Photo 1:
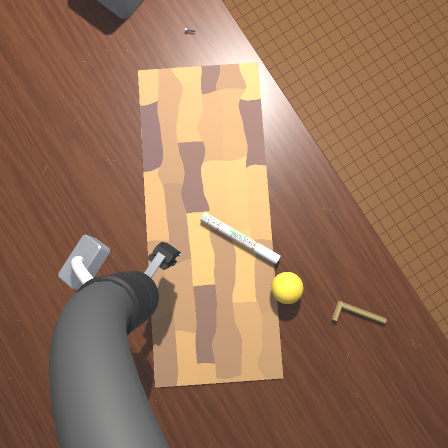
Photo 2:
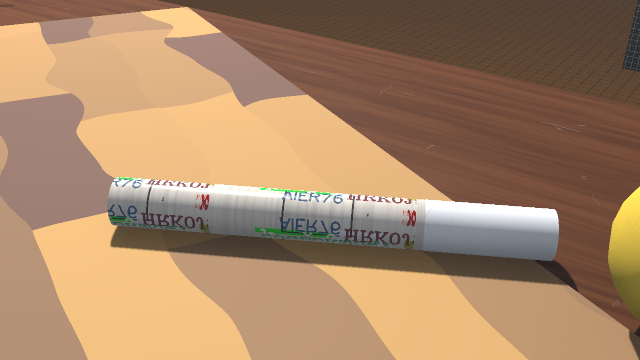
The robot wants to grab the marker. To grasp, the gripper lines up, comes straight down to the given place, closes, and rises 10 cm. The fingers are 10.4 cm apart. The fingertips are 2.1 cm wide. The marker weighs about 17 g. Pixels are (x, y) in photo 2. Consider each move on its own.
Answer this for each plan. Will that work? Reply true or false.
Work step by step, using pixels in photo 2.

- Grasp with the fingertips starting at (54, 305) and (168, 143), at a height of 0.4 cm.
Way in: clear.
The fingers overlap it by 1.2 cm from their tips.
Width at the pads: 1.5 cm
Once gripped, the pads press on it head-on.
Weight: about 17 g
Center of mass: (330, 217), 6.7 cm horizontally from the middle of where it's gripped
The pads can hold that.
Answer: true

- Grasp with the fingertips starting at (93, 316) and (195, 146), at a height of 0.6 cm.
Way in: clear.
The fingers overlap it by 1.0 cm from their tips.
Width at the pads: 1.6 cm
Once gripped, the pads press on it head-on.
Weight: about 17 g
Center of mass: (330, 217), 5.7 cm horizontally from the middle of where it's gripped
The pads can hold that.
Answer: true

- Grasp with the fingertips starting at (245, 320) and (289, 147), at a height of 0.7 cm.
Way in: clear.
The fingers overlap it by 0.9 cm from their tips.
Width at the pads: 1.6 cm
Once gripped, the pads press on it head-on.
Weight: about 17 g
Center of mass: (330, 217), 1.9 cm horizontally from the middle of where it's gripped
The pads can hold that.
Answer: true

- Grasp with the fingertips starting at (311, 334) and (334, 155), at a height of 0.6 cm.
Way in: clear.
The fingers overlap it by 1.0 cm from their tips.
Width at the pads: 1.5 cm
Once gripped, the pads press on it head-on.
Weight: about 17 g
Center of mass: (330, 217), 0.1 cm horizontally from the middle of where it's gripped
The pads can hold that.
Answer: true

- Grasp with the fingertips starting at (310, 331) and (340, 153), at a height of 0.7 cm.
Way in: clear.
The fingers overlap it by 0.9 cm from their tips.
Width at the pads: 1.5 cm
Once gripped, the pads press on it head-on.
Weight: about 17 g
Center of mass: (330, 217), 0.0 cm horizontally from the middle of where it's gripped
The pads can hold that.
Answer: true
